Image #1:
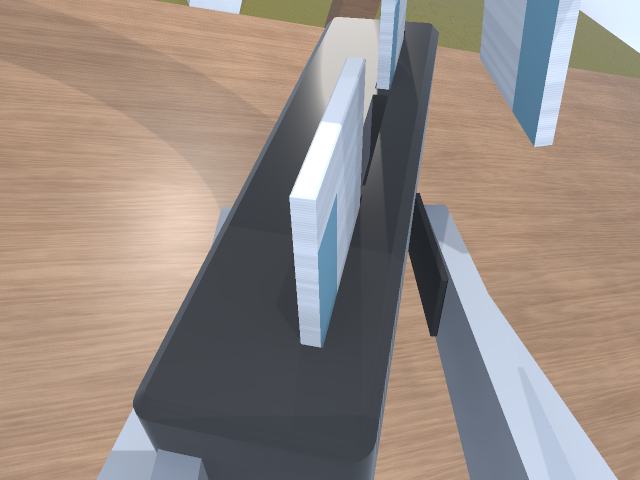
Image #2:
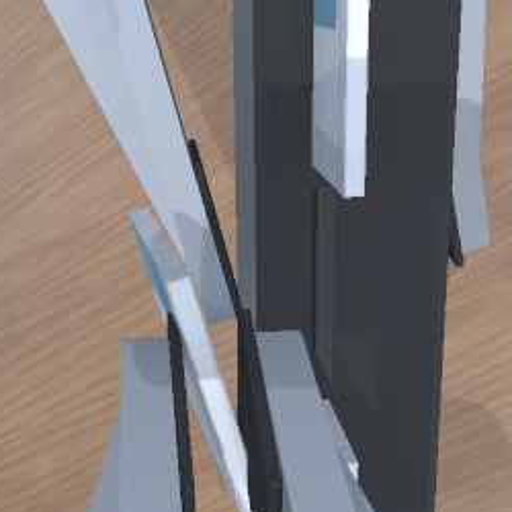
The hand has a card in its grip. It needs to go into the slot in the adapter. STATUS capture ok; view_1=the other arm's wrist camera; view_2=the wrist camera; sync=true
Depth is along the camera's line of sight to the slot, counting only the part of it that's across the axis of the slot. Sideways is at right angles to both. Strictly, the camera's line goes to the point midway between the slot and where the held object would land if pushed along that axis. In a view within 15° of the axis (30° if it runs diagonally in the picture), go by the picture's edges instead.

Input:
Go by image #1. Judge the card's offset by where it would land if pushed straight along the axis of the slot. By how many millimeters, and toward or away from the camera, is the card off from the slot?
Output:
0.7 mm toward the camera.

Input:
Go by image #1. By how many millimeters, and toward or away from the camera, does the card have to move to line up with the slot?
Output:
0.7 mm away from the camera.

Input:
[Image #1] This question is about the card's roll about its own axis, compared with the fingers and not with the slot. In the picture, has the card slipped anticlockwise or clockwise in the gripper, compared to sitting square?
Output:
anticlockwise

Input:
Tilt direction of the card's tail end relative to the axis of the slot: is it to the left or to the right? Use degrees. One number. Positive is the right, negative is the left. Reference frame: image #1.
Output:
-6.0

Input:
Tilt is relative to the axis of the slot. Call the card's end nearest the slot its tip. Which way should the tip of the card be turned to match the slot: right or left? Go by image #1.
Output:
Left

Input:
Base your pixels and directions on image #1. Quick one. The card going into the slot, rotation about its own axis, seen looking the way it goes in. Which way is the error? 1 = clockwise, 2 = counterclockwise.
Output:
2

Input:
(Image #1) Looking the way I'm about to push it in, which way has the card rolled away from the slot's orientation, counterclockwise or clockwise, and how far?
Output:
Counterclockwise, 15.3°.

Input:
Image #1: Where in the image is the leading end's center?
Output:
(511, 97)

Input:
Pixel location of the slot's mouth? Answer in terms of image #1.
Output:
(369, 135)

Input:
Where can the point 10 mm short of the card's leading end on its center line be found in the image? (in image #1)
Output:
(521, 22)

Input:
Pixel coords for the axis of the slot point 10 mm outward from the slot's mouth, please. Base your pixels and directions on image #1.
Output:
(372, 73)

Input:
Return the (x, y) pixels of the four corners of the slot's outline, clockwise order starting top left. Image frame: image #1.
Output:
(372, 94), (388, 95), (365, 185), (345, 183)

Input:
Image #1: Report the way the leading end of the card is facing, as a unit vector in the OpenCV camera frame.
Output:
[0.12, 0.73, 0.68]

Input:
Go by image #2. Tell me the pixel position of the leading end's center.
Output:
(169, 308)

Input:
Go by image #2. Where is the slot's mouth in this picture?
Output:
(322, 289)

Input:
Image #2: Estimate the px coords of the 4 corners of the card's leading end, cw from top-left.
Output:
(127, 211), (145, 205), (208, 398), (191, 404)

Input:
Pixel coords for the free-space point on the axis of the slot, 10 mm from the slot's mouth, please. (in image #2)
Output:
(336, 312)

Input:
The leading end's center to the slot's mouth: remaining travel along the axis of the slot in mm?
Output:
8.7 mm

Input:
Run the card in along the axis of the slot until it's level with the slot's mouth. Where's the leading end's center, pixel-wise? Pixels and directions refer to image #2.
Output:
(167, 288)

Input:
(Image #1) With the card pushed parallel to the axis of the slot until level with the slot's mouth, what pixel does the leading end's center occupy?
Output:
(497, 152)

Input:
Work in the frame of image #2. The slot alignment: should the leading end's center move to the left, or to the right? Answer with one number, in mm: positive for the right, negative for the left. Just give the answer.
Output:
17.5
